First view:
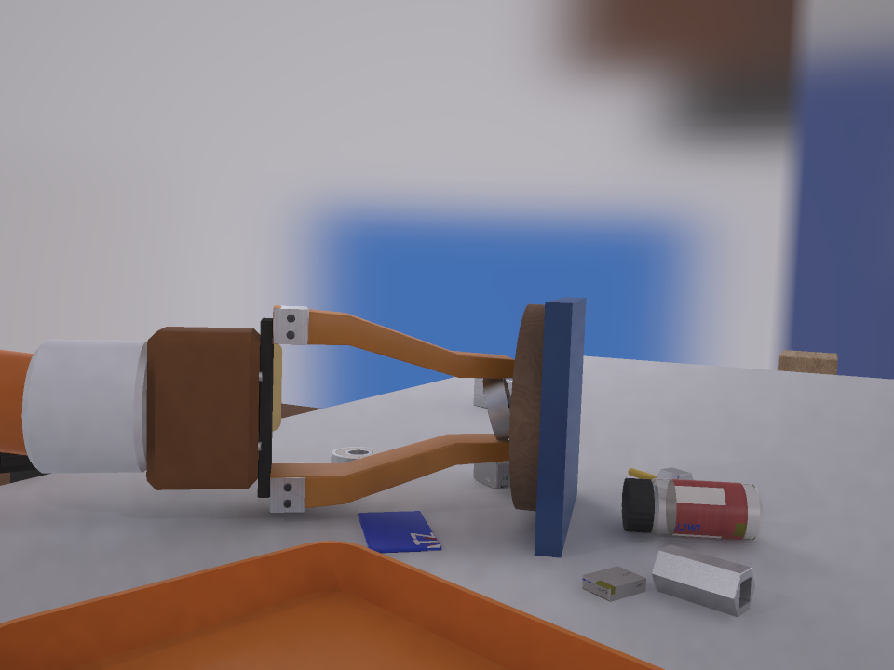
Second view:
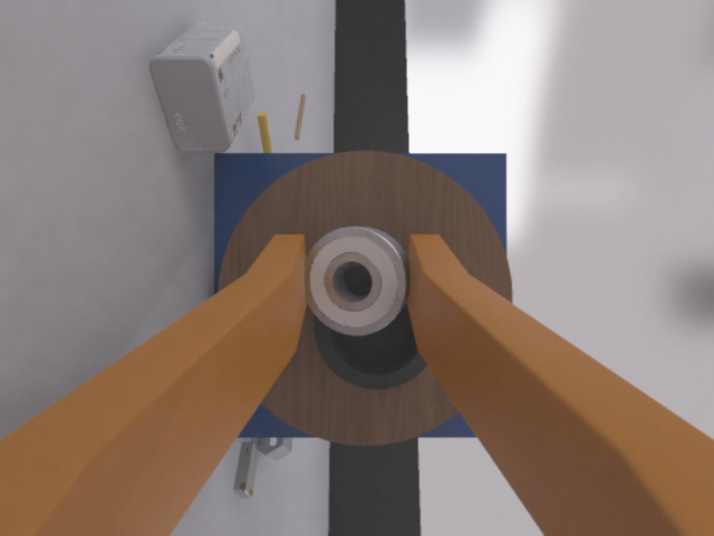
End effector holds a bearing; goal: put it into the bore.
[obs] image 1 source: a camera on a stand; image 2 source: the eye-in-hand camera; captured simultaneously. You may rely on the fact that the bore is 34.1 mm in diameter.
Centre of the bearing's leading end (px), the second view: (361, 277)
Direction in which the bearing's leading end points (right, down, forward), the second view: [0.28, -0.11, 0.95]
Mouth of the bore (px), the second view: (377, 326)
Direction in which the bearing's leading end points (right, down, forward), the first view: [0.96, -0.24, -0.13]
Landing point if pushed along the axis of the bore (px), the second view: (361, 276)
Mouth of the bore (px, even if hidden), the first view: (519, 400)
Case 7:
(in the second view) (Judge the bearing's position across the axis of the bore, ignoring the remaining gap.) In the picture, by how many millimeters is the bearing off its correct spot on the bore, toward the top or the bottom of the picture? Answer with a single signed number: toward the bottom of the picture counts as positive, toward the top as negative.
-17.4 mm
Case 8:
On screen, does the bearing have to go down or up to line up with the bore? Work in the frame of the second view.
Down
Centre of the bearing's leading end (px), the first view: (510, 404)
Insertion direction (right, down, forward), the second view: [0.00, -0.01, 1.00]
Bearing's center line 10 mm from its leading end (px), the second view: (353, 281)
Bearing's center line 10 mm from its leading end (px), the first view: (492, 409)
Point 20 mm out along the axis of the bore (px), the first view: (480, 397)
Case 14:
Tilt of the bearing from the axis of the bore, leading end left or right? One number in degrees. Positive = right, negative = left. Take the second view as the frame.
16
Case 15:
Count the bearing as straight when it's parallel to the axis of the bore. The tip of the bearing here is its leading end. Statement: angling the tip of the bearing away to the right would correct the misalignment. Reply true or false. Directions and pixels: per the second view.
false
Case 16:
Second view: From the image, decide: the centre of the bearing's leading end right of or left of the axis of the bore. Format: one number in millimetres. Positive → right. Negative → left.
-5.6
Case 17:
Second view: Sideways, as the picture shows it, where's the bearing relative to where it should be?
Too far left
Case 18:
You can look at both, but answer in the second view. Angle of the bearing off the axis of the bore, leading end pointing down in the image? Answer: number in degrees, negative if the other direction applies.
-6
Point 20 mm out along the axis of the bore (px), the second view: (380, 336)
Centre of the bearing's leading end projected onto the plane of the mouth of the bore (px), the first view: (524, 405)
